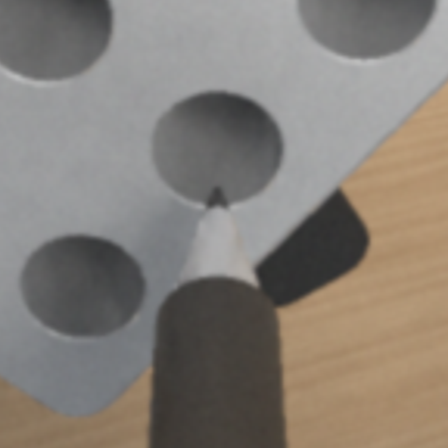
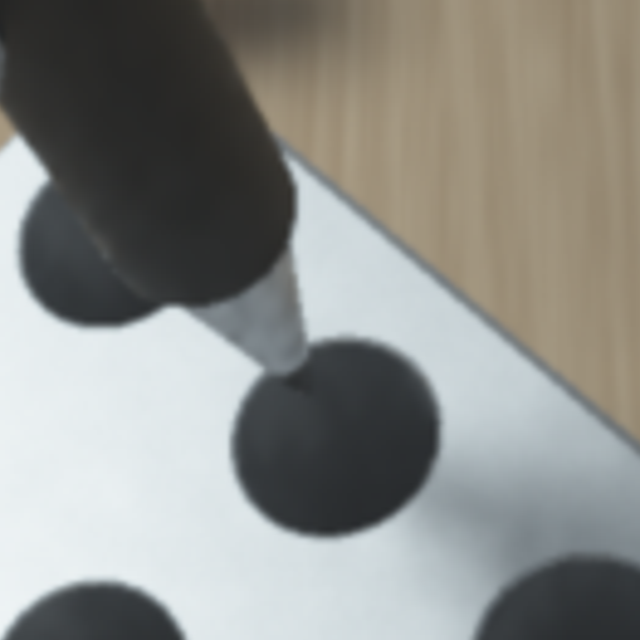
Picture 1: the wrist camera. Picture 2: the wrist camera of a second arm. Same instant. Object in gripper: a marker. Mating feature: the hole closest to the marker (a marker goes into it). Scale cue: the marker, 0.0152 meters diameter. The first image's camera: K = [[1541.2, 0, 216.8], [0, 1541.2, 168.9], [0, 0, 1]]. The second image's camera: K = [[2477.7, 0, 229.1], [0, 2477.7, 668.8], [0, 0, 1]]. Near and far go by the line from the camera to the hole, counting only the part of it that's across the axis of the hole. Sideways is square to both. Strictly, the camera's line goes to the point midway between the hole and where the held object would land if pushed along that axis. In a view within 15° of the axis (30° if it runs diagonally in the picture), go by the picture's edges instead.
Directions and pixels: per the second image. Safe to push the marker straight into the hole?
Yes. It's lined up and straight, so guide it straight in.
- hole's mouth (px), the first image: (217, 151)
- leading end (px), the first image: (217, 191)
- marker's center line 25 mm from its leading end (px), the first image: (217, 292)
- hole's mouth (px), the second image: (335, 436)
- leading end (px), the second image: (305, 387)
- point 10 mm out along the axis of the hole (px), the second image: (308, 393)
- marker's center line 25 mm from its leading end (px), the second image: (227, 260)
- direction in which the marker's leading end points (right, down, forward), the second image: [0.27, 0.29, 0.92]
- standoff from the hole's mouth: 11.3 mm
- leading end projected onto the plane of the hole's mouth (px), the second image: (335, 436)
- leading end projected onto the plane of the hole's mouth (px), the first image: (217, 151)
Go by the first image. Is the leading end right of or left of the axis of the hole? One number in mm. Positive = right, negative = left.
0.0
